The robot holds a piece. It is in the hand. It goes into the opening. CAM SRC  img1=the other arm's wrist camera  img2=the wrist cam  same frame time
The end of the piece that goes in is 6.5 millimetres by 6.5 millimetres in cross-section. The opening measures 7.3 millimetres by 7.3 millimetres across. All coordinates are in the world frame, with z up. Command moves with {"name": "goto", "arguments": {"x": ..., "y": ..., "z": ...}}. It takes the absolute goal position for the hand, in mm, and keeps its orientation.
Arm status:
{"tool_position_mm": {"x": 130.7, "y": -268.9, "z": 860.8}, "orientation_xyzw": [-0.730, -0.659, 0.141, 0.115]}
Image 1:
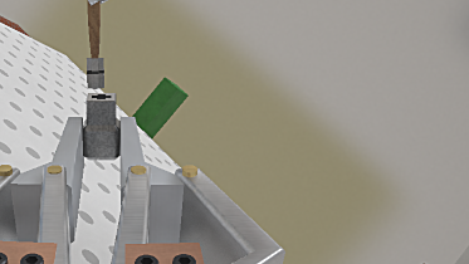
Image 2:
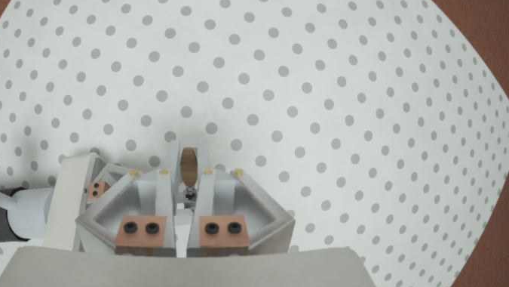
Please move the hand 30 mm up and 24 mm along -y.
{"name": "goto", "arguments": {"x": 130.7, "y": -292.9, "z": 890.8}}
